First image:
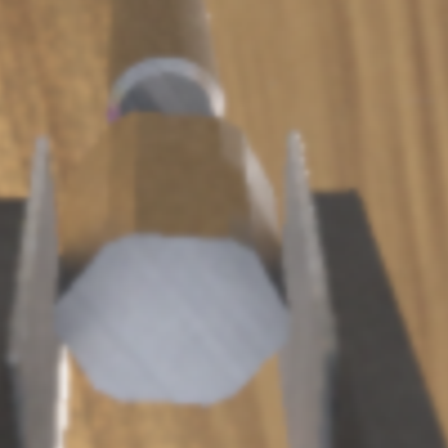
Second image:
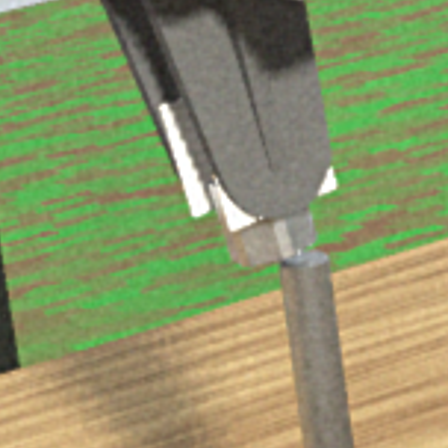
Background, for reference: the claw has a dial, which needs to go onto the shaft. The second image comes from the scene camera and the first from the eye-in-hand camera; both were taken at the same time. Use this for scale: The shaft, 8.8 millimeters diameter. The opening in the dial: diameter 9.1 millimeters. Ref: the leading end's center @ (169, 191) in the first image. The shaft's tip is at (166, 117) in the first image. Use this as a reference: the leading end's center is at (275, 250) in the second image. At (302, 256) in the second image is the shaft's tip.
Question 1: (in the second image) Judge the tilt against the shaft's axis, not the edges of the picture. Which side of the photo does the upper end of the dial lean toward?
The left.

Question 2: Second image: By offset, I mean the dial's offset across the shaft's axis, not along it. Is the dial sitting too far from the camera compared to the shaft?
No

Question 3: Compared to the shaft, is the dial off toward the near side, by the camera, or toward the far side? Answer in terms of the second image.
Toward the near side, 2.0 mm.

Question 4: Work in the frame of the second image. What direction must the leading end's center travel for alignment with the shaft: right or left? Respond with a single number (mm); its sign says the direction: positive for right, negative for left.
4.5

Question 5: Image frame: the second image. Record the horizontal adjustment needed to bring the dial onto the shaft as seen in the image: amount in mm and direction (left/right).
4.5 mm right
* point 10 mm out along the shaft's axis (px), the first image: (171, 179)
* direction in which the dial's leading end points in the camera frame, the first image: [-0.02, -0.52, 0.85]
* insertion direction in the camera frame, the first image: [-0.04, -0.39, 0.92]
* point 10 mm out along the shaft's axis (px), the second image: (295, 199)
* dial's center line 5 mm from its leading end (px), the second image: (266, 222)
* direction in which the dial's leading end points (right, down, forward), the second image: [0.25, 0.91, 0.34]
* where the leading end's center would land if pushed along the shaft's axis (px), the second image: (276, 263)
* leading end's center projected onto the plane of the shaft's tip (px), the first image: (168, 177)

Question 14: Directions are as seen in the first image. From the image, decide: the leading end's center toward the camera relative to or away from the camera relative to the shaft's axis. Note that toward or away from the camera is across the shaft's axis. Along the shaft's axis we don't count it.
away
